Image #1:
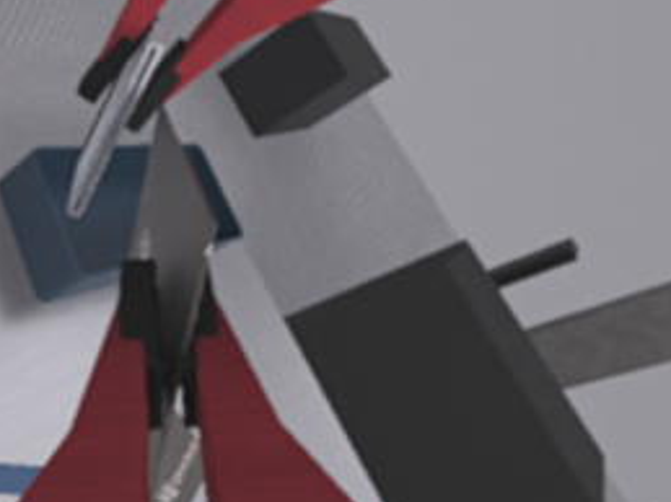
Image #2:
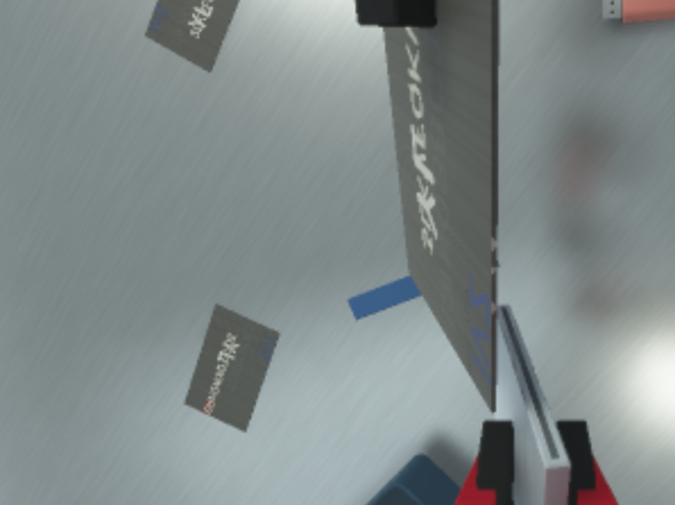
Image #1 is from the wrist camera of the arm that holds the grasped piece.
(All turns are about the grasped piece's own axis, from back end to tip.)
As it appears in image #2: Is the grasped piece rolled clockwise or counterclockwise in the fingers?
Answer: Clockwise
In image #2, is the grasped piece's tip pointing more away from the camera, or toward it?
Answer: Away
